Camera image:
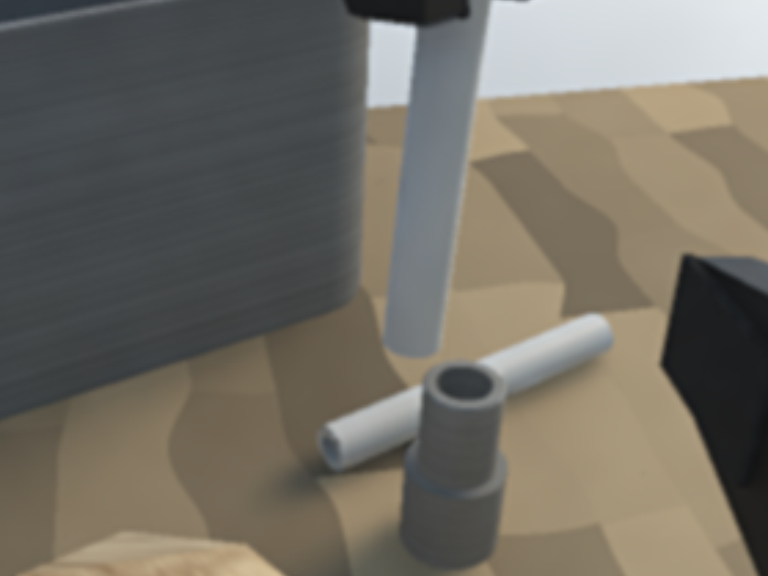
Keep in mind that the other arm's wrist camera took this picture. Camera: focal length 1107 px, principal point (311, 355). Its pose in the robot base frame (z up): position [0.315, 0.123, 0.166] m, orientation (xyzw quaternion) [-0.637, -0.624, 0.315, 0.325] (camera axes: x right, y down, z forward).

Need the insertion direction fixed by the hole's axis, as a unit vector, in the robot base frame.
[0.00, 0.00, -1.00]
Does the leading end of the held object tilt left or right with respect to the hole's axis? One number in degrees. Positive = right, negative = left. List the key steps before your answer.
Leading end at (411, 341)
30 mm back along its center line: (435, 153)
If it were straight, that would be at (424, 157)
The difference has a component of 10.3 px right
At about 7.53 px/mm, that's 10.3 / 7.53 = 1.4 mm
Its back end leans asin(1.4 / 30) = 3° that way, so its leading end points left
Answer: -3
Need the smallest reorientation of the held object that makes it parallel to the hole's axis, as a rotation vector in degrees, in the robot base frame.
[3, 3, 0]
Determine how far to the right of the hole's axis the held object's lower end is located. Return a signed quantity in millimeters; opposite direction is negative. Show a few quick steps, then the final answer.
Leading end at (411, 341), hole at (464, 383)
Gap along the axis ≈ 10.2 mm
Pushed straight in, it lands at (408, 395)
Its miss has a component of 55.3 px left
Scale that way ≈ 6.48 px/mm
Offset = 55.3 / 6.48 = 8.5 mm
Answer: -8.5
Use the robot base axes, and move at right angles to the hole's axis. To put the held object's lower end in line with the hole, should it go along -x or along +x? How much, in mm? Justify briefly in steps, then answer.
Move right ≈ 8.5 mm, along [0.17, 0.99, 0.00]
Move to the far side ≈ 4.5 mm, along [-0.99, 0.17, 0.00]
x: 8.5 × 0.17 + 4.5 × -0.99 = -3.0 mm
Answer: 3.0 mm -x
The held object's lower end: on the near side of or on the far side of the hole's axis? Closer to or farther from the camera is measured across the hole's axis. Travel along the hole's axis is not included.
near side
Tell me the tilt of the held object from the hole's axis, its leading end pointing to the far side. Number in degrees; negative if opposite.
-3
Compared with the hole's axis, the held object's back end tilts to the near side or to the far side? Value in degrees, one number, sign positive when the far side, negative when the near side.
3
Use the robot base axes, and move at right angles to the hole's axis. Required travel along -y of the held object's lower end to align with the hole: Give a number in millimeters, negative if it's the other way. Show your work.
Move right ≈ 8.5 mm, along [0.17, 0.99, 0.00]
Move to the far side ≈ 4.5 mm, along [-0.99, 0.17, 0.00]
y: 8.5 × 0.99 + 4.5 × 0.17 = 9.2 mm
Answer: -9.2
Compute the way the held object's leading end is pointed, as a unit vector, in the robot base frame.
[0.04, -0.05, -1.00]
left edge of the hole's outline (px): (435, 380)
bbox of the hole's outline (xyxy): [435, 365, 493, 401]
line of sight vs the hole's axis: 53°
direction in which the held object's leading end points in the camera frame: [-0.06, 0.83, 0.55]
